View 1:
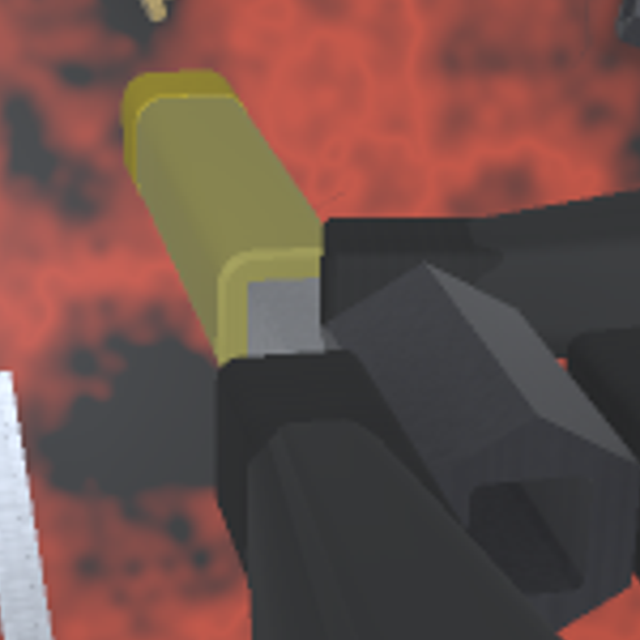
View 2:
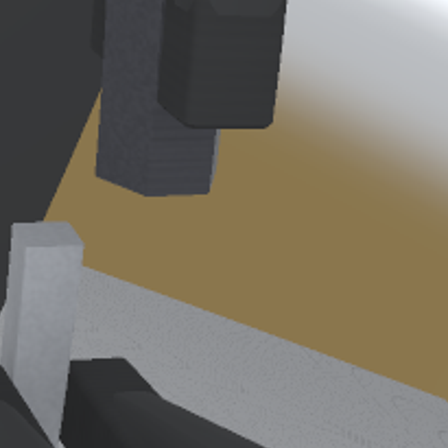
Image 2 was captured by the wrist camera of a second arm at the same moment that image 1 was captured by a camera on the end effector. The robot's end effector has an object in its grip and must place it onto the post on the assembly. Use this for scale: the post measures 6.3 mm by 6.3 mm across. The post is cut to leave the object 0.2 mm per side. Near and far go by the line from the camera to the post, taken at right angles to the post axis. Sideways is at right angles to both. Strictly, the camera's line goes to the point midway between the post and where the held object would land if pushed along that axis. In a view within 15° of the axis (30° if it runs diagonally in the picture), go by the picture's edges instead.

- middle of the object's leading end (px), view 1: (418, 368)
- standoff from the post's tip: 6 mm
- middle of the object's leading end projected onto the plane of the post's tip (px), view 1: (394, 332)
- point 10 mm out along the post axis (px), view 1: (422, 563)
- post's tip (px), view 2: (47, 234)
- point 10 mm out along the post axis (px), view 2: (55, 142)
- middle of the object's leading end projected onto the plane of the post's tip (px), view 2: (149, 230)
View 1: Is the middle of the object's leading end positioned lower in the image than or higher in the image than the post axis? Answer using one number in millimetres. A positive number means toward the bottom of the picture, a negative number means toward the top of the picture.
-12
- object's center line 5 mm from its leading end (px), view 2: (160, 129)
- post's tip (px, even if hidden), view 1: (386, 496)
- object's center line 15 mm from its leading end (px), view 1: (484, 469)
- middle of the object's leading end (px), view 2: (156, 175)
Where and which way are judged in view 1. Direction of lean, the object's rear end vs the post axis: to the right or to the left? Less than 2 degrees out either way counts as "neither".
neither
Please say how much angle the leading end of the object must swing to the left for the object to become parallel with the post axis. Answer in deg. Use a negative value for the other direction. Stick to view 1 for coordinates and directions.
0
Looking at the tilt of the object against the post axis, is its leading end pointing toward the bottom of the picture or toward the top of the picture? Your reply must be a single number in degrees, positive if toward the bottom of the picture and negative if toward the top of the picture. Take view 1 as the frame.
-1
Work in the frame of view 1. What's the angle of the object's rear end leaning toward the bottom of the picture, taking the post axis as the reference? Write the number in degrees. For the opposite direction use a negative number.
1
